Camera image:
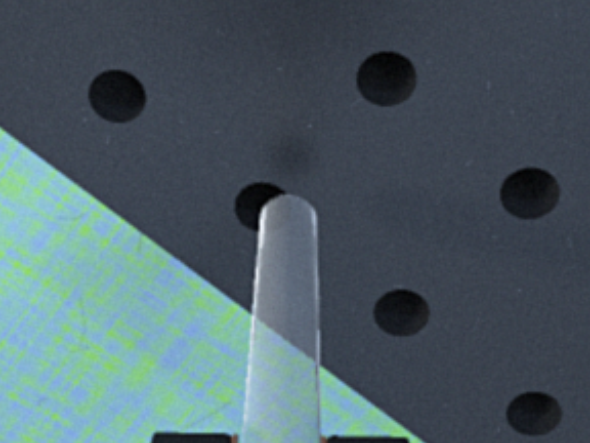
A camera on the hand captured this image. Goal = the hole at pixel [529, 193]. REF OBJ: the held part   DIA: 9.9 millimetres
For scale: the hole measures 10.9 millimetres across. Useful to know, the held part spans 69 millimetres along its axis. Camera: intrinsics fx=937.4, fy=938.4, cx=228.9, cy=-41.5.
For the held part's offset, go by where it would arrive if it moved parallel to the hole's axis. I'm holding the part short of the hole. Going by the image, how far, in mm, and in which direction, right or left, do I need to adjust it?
43.0 mm, right

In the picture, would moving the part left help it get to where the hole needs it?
No

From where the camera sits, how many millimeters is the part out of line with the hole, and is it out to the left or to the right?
43.0 mm, to the left
